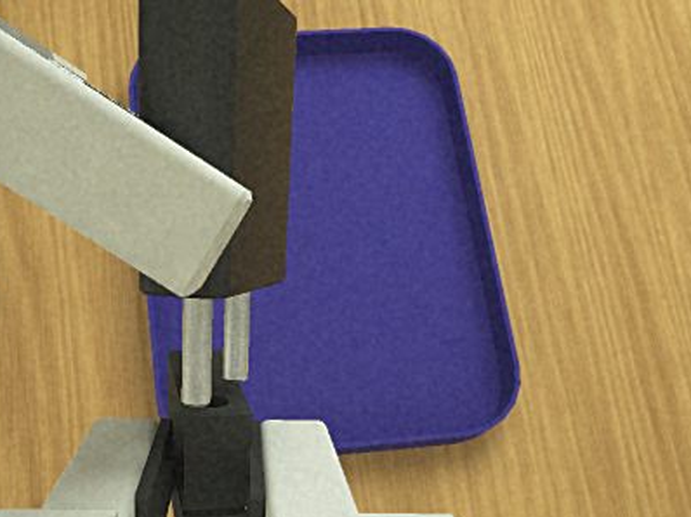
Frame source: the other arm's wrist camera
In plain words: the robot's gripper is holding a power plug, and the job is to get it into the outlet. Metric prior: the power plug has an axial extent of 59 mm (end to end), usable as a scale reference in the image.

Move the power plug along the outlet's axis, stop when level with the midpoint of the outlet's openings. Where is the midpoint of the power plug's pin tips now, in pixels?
(216, 410)

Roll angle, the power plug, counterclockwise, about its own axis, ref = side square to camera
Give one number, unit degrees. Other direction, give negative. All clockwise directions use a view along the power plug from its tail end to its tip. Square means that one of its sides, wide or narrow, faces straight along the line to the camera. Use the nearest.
-19.4

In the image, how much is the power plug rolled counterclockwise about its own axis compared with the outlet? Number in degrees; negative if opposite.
-28.8

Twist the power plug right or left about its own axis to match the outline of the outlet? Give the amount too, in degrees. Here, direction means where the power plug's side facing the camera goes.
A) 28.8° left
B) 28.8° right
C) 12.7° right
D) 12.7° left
B

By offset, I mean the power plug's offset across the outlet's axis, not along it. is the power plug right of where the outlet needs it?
yes

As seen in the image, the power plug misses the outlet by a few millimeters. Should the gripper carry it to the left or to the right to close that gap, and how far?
To the left, 1.9 mm

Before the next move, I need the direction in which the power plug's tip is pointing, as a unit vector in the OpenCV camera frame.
[-0.03, 0.96, 0.26]

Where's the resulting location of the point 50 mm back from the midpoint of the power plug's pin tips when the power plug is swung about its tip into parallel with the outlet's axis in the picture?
(227, 55)

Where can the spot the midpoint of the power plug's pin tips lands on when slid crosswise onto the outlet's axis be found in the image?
(206, 362)

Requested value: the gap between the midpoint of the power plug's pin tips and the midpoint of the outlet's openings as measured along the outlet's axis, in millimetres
3.4 mm

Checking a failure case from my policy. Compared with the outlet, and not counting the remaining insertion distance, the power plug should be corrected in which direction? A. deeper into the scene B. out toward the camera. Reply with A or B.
A

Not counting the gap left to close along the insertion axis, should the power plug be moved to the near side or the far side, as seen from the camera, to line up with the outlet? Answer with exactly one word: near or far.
far

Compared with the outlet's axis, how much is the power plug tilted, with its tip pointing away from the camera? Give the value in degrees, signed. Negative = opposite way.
-10.5

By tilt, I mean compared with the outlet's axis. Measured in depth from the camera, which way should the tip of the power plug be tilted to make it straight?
Away from the camera

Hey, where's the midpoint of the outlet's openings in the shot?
(206, 379)

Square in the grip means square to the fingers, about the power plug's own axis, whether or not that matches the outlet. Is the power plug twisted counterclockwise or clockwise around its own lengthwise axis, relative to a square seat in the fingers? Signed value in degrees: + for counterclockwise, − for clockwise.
-13.7

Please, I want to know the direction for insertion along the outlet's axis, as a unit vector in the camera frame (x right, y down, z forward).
[-0.04, 0.90, 0.43]

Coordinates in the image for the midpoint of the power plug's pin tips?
(216, 391)
